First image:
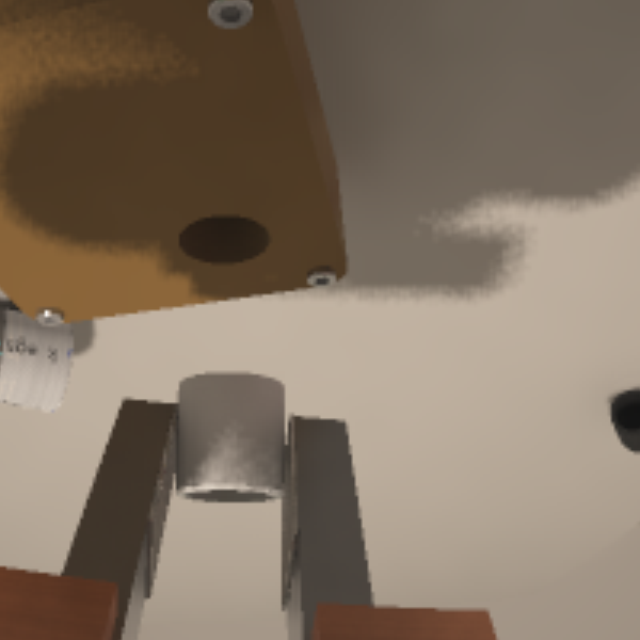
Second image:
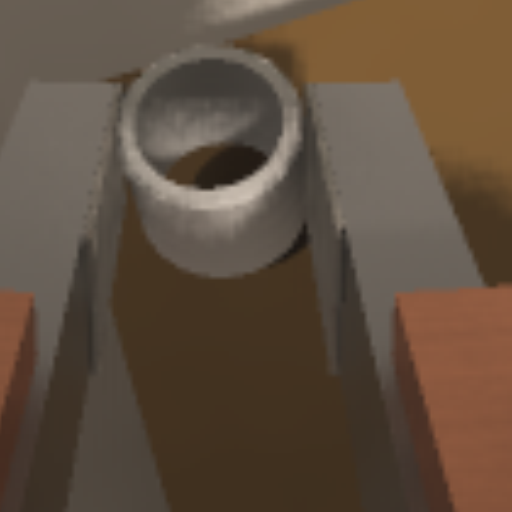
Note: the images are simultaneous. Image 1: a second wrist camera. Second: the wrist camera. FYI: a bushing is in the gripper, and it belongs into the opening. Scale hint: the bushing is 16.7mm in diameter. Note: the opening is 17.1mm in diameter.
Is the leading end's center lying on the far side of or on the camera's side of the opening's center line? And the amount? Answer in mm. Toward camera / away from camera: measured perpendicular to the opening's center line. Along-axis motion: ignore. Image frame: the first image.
camera's side, 9.7 mm

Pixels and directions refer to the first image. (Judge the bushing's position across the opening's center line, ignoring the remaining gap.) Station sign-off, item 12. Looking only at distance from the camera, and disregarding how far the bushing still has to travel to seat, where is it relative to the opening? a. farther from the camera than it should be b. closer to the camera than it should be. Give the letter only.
b

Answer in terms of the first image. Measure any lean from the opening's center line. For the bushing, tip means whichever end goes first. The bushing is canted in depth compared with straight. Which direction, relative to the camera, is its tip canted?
Toward the camera

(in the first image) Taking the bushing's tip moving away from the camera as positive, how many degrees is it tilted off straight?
-7°

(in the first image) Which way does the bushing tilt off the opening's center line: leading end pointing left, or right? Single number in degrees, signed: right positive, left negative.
+3

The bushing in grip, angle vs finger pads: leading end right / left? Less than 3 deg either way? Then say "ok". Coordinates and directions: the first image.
left
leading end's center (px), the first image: (231, 387)
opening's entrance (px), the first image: (224, 240)
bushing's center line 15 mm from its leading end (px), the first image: (229, 481)
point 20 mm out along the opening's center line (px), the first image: (226, 338)
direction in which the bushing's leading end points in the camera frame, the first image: [0.00, -0.93, 0.37]
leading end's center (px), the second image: (223, 200)
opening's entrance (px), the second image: (255, 203)
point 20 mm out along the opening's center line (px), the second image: (238, 152)
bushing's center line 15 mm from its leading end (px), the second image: (210, 134)
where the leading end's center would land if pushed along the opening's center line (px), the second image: (255, 276)
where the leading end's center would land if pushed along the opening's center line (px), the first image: (226, 211)
